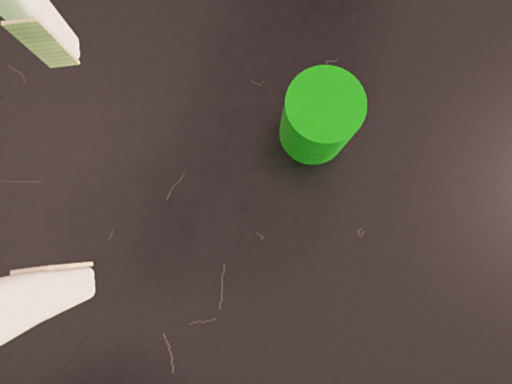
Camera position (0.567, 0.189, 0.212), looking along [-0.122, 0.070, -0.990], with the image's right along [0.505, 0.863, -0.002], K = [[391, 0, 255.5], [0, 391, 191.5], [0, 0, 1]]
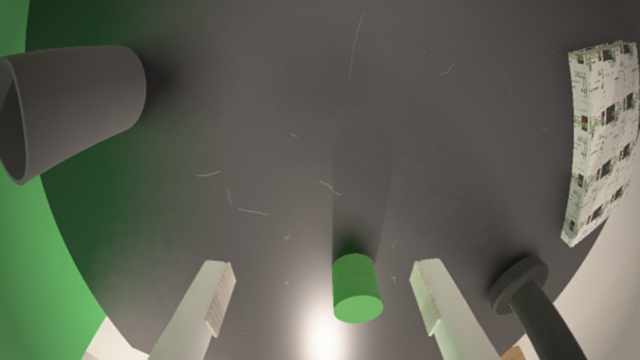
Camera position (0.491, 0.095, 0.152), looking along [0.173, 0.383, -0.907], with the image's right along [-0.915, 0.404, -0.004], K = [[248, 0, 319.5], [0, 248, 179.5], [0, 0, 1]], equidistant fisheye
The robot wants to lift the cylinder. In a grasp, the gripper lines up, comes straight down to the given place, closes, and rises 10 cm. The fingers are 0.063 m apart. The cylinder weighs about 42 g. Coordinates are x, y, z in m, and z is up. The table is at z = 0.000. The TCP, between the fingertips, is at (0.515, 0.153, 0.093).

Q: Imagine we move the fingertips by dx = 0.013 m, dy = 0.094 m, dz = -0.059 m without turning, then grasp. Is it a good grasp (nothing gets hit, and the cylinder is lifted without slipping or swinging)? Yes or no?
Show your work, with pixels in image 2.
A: Open fingertips: (313, 300) and (395, 296)
Their height above the table: 0.034 m
Way in: clear.
The fingers overlap it by 0.010 m from their tips.
Width at the pads: 0.036 m
Once gripped, the pads press on it head-on.
Weight: about 42 g
Center of mass: (355, 288), 0.001 m horizontally from the middle of where it's gripped
The pads can hold that.
Answer: Yes
